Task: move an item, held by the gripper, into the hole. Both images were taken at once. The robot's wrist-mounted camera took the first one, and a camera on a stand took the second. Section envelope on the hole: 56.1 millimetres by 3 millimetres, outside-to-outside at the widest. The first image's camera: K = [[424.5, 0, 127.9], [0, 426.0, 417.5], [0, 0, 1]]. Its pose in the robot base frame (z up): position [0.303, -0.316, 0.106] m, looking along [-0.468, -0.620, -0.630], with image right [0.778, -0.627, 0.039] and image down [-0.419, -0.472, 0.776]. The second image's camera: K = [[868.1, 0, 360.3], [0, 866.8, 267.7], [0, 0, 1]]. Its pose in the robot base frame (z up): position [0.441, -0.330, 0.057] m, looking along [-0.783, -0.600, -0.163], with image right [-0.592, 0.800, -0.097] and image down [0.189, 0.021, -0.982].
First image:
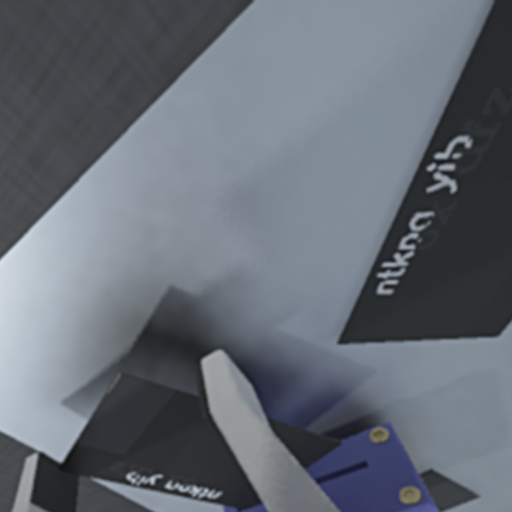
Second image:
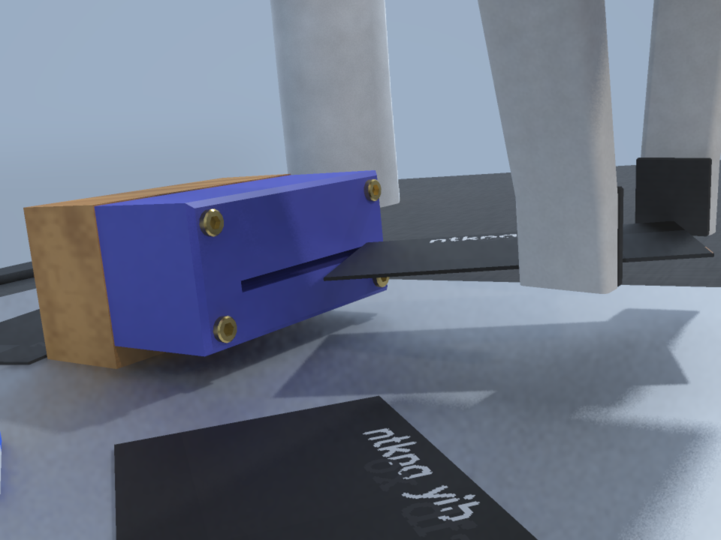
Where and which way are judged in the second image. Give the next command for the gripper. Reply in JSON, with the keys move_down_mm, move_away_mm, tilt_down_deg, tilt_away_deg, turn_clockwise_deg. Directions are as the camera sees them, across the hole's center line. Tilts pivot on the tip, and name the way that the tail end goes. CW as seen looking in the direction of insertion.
{"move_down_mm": 1.8, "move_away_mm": 1.6, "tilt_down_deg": 5, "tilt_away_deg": -25, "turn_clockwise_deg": 0}
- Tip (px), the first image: [289, 479]
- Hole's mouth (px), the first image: [297, 488]
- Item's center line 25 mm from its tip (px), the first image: [237, 466]
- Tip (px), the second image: [347, 259]
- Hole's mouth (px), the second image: [313, 265]
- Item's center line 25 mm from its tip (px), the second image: [441, 253]
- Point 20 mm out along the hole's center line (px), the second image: [372, 267]
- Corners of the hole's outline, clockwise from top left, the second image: [240, 280], [372, 243], [373, 253], [242, 292]
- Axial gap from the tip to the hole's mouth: 12.9 mm
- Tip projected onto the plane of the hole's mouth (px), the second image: [309, 258]
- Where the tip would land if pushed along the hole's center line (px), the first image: [301, 491]
